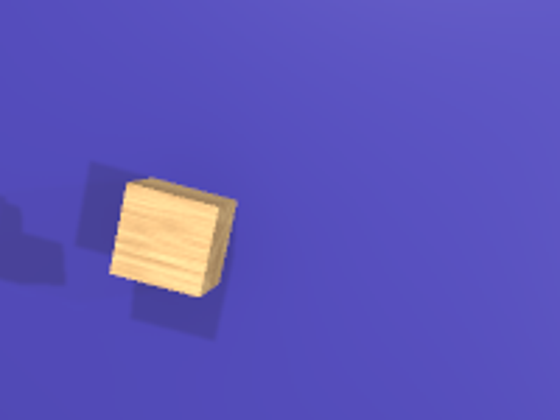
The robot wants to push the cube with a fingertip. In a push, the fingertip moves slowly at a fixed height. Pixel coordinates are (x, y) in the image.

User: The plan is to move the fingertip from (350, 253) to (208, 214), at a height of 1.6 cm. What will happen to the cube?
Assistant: It slides, and turns counterclockwise by about 20° (seen from above).
